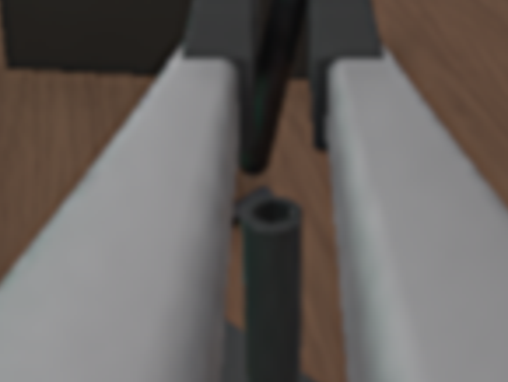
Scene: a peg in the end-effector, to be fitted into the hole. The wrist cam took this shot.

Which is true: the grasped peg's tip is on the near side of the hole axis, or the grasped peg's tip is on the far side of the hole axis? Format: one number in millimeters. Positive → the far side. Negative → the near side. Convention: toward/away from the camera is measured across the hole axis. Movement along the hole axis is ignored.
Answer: -2

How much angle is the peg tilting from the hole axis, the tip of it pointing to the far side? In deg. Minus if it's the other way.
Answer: -7

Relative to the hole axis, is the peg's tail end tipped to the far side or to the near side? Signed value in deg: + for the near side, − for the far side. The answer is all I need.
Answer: -7

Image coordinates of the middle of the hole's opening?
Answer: (271, 211)

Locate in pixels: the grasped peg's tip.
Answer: (249, 174)

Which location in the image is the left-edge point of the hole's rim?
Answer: (251, 212)

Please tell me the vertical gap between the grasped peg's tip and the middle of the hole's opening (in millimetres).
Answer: 10 mm

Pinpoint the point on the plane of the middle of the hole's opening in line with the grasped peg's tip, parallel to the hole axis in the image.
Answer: (250, 217)

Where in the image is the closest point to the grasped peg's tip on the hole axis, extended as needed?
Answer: (271, 169)

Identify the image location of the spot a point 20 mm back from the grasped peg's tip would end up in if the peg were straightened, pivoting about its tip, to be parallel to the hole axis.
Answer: (247, 81)
